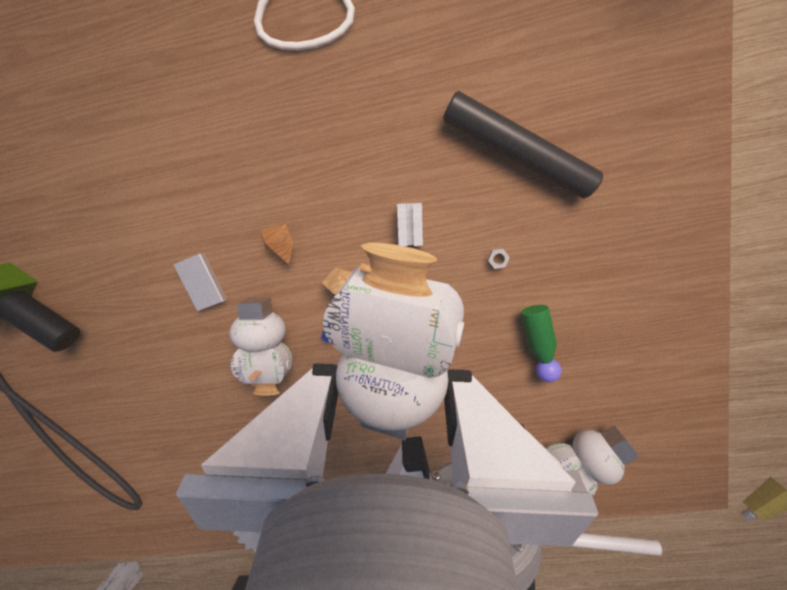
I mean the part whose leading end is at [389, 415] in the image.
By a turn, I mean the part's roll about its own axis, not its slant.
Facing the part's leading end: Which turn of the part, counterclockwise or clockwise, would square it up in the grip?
clockwise
